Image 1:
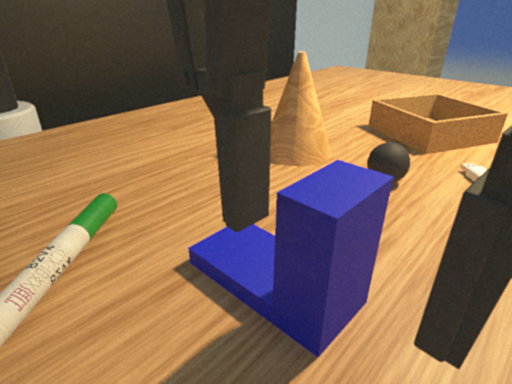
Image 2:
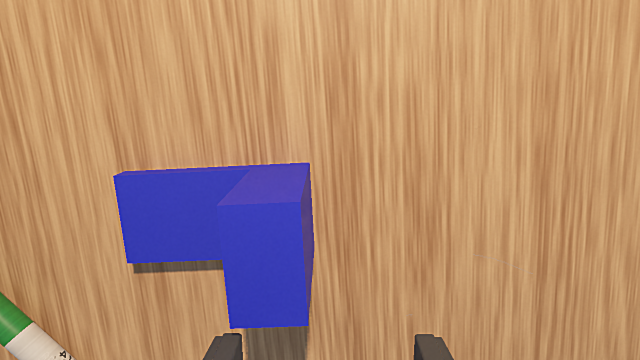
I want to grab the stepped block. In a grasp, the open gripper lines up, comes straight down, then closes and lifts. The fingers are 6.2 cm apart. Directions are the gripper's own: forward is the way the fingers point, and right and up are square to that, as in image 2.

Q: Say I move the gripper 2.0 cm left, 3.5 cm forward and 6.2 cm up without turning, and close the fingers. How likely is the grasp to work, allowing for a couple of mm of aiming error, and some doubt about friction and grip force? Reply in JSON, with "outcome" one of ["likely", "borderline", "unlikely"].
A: {"outcome": "likely"}

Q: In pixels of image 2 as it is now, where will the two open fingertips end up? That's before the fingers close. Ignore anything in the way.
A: (206, 168) and (355, 168)

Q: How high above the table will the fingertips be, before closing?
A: 3.0 cm
